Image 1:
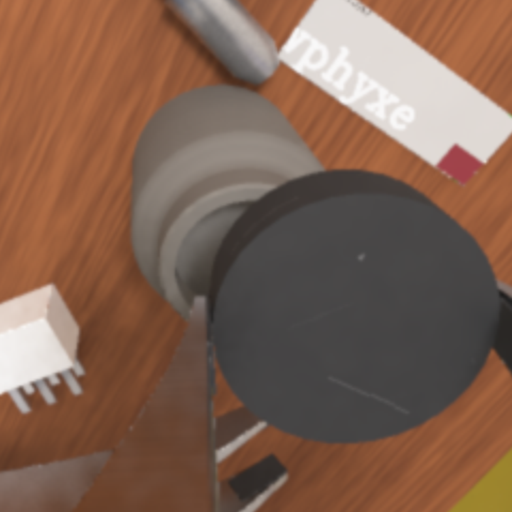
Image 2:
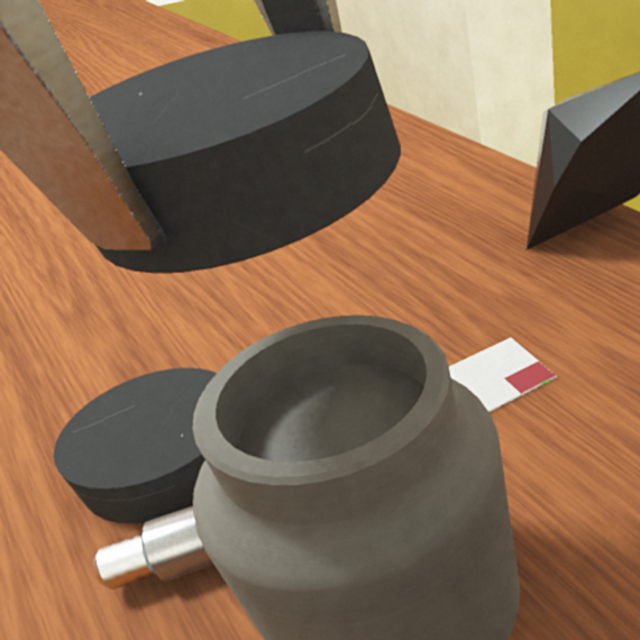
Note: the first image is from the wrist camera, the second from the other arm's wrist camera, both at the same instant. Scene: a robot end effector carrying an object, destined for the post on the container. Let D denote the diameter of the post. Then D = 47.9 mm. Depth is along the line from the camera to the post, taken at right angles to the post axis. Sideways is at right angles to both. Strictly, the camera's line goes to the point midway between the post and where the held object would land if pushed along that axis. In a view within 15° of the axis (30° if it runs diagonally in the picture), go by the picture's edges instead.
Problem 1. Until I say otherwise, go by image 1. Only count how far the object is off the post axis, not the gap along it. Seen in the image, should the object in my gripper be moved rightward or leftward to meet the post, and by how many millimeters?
Leftward, 17 mm
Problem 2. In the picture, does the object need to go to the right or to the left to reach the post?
It needs to go to the left.
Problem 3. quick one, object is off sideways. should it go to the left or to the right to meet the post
to the left
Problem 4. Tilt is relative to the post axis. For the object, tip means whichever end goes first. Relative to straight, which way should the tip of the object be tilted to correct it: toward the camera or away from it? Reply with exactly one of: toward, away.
toward
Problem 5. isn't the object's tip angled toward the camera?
no
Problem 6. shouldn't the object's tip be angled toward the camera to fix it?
yes
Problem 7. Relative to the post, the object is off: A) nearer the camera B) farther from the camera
A
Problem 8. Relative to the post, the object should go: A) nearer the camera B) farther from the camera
B
